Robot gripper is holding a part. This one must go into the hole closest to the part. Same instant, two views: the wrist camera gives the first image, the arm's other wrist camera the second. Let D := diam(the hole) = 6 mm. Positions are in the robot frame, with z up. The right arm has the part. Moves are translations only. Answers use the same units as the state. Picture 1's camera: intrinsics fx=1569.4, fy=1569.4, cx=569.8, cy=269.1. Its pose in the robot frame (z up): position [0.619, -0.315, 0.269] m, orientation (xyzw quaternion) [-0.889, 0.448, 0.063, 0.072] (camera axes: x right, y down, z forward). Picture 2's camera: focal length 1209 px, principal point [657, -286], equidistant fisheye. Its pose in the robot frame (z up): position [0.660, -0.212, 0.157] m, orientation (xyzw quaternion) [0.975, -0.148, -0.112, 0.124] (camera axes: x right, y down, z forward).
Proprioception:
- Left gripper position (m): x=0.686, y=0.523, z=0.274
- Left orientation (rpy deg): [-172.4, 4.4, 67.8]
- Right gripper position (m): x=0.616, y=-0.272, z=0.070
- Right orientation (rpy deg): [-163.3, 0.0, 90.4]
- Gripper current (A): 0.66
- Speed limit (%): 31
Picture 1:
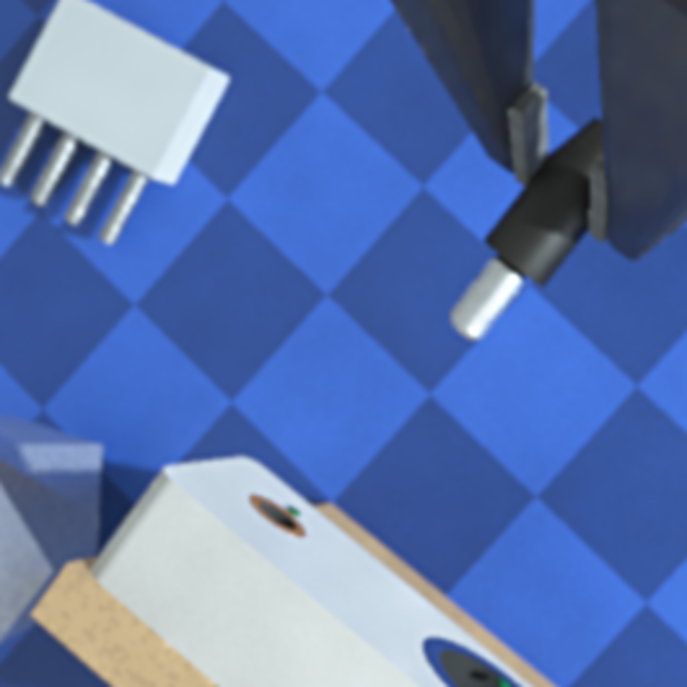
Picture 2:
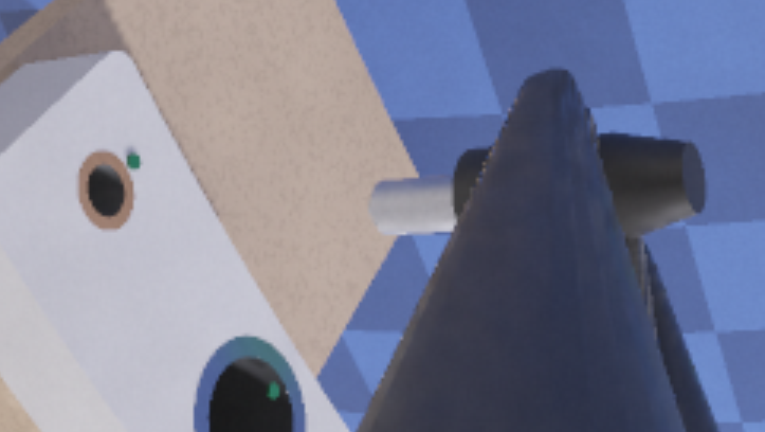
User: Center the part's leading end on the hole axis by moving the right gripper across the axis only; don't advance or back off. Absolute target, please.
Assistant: x=0.616, y=-0.267, z=0.070

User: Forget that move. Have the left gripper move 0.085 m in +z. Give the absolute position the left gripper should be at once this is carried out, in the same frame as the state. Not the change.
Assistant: x=0.686, y=0.523, z=0.359
